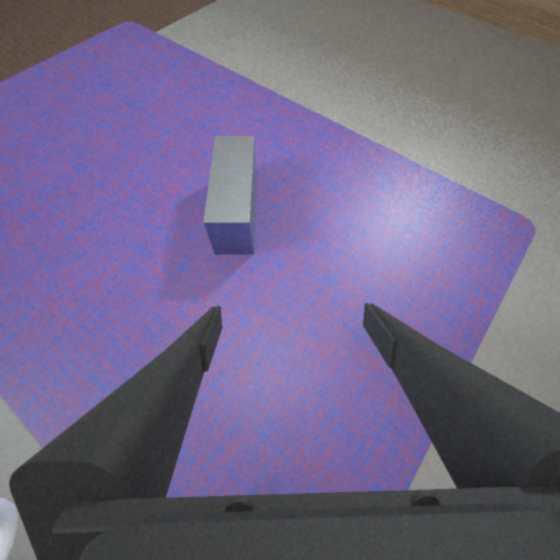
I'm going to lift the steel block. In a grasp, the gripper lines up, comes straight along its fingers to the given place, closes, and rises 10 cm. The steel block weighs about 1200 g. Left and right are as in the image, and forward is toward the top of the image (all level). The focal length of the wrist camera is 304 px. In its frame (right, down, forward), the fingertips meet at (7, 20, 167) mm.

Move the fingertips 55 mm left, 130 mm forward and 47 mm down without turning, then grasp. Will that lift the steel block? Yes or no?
Yes
